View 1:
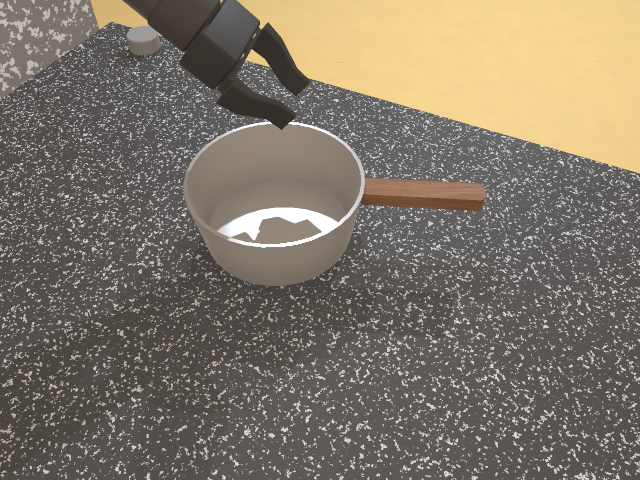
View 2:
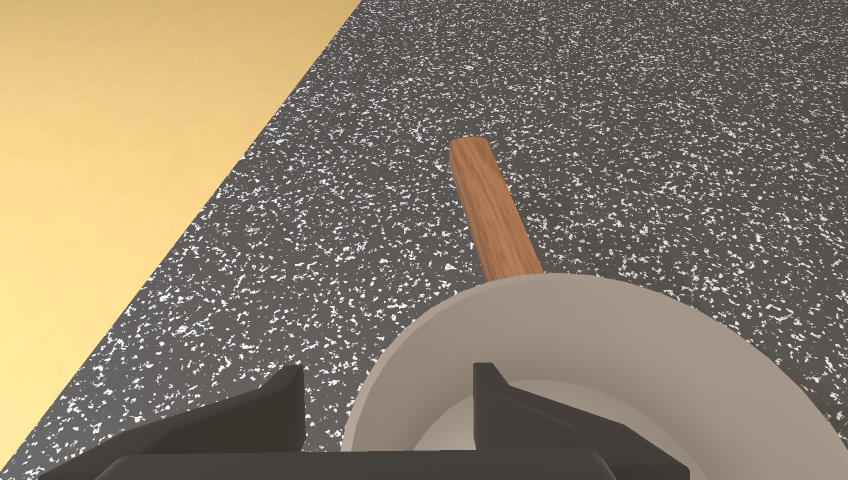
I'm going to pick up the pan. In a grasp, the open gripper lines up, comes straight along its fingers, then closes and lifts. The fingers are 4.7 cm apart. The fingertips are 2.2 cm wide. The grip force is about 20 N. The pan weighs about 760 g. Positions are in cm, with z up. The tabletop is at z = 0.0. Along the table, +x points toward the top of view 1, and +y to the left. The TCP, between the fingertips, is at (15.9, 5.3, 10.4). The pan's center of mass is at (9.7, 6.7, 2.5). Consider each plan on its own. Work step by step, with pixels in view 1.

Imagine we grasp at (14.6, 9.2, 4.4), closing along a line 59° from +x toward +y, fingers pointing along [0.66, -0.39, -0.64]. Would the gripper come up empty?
Open fingertips: (239, 154) and (278, 170)
Their height above the table: 4.4 cm
Way in: a finger hits the pan at (198, 158).
Answer: Yes.

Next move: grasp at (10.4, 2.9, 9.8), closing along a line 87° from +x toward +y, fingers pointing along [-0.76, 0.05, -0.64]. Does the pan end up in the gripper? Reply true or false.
Open fingertips: (295, 146) and (347, 148)
Their height above the table: 9.8 cm
Way in: clear.
Between the pads: nothing. They close 3.5 cm to the side of it.
Answer: false

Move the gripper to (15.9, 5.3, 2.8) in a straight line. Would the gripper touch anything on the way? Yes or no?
Path of the gripper's tip: (296, 104) to (298, 164)
Height above the table: 10.4 cm to 2.8 cm
After 6.6 cm, the body of the gripper hits the pan at (233, 132).
Answer: Yes

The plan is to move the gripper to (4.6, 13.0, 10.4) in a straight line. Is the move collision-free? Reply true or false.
Path of the gripper's tip: (296, 104) to (197, 189)
Height above the table: 10.4 cm to 10.4 cm
Nothing is in the way.
Answer: true
